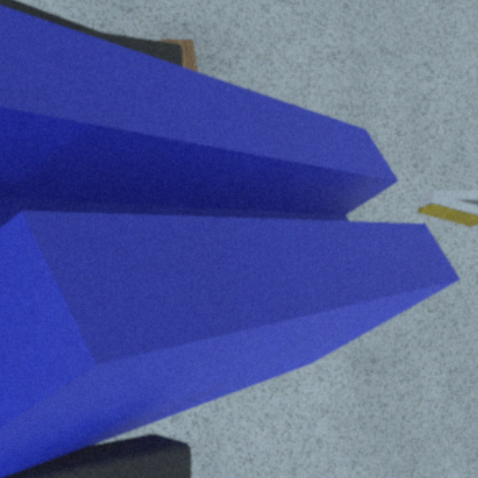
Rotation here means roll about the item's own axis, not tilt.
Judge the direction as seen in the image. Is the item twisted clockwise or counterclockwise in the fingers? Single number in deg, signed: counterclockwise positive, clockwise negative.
+30
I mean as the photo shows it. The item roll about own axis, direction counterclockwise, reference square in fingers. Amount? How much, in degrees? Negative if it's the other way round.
+30
